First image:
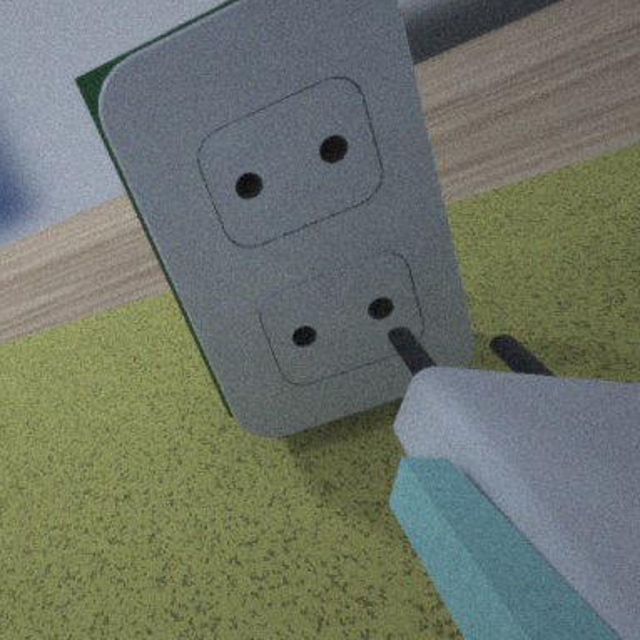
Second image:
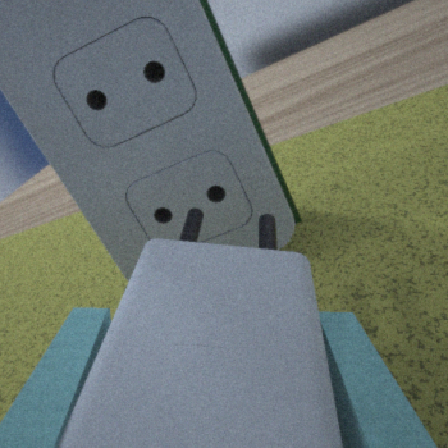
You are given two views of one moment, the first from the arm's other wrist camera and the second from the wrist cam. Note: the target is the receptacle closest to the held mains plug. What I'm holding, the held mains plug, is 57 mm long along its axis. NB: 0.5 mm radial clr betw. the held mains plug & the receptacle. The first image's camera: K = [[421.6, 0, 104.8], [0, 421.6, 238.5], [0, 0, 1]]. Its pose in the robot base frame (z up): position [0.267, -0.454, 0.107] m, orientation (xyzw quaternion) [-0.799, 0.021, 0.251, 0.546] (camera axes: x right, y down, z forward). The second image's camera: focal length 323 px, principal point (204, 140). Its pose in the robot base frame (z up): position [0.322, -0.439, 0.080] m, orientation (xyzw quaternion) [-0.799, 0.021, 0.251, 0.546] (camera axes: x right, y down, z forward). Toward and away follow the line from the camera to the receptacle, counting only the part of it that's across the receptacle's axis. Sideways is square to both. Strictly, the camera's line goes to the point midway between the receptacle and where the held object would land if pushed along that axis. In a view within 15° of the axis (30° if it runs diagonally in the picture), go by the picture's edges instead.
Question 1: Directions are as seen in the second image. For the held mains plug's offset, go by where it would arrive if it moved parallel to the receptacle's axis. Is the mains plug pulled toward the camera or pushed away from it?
pulled

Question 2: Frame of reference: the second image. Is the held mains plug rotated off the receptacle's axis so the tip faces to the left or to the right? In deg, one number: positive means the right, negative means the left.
7

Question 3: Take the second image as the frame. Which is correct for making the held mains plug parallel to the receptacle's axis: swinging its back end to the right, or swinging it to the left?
right

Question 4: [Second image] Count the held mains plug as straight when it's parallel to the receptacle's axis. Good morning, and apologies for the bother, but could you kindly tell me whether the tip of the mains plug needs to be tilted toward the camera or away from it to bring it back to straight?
Away

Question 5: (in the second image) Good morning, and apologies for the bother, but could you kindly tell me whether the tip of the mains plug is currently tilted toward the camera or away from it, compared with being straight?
Toward

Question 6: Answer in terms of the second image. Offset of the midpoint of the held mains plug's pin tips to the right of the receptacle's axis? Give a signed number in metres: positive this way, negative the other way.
0.0123

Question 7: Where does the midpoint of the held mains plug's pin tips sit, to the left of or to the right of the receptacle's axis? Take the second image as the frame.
right

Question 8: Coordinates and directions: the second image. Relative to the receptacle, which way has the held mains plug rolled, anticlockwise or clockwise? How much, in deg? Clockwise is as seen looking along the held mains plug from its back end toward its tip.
25° clockwise

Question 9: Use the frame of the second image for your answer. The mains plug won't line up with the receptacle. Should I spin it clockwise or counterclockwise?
Spin it 25° counterclockwise.

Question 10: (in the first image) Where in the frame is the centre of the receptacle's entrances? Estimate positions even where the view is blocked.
(342, 322)

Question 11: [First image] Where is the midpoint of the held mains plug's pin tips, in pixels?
(448, 337)

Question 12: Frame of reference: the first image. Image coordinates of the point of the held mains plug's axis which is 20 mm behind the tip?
(518, 416)

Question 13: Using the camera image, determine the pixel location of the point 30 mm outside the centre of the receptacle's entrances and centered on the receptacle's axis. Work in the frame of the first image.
(427, 407)

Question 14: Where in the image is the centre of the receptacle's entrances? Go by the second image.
(189, 204)

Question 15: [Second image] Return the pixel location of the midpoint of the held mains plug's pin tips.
(230, 216)

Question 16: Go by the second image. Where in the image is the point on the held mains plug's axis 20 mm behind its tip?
(223, 276)

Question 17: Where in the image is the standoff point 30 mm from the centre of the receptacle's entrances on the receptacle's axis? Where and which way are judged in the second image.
(180, 269)

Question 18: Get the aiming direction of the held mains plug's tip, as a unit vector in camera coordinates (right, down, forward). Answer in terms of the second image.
[0.15, -0.44, 0.89]

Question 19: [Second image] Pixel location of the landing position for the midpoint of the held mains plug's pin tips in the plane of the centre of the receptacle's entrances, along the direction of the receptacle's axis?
(228, 188)

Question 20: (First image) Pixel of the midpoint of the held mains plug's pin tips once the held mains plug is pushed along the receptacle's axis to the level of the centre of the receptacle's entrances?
(398, 301)

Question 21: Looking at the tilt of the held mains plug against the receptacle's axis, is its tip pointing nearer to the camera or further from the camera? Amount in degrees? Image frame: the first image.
1° further
